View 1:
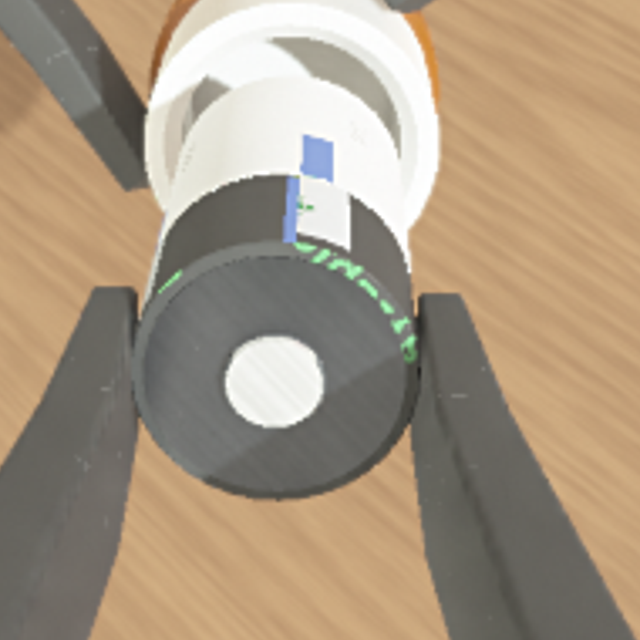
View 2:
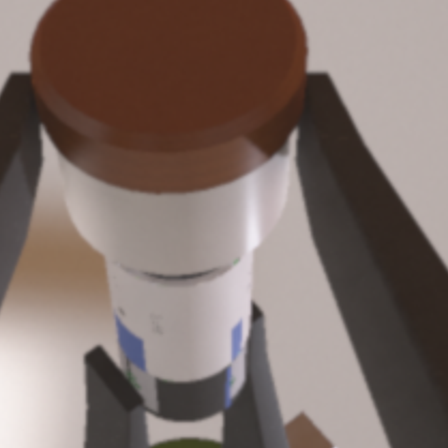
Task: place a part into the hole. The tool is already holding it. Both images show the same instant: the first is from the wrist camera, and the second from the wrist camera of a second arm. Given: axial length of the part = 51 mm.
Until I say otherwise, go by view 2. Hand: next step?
It's lined up and straight, so slide it straight in.
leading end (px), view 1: (288, 183)
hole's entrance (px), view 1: (290, 149)
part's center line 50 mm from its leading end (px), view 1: (274, 377)
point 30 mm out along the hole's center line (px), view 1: (285, 243)
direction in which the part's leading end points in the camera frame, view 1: [0.04, -0.43, 0.90]
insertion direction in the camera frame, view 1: [0.03, -0.43, 0.90]
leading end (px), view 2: (177, 220)
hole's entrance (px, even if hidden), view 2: (176, 181)
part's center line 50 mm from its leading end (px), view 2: (184, 364)
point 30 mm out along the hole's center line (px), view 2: (181, 282)
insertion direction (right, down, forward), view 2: [-0.04, -0.66, -0.75]
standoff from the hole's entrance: 11.0 mm
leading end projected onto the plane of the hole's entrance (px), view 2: (174, 181)
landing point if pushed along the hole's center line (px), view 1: (290, 151)
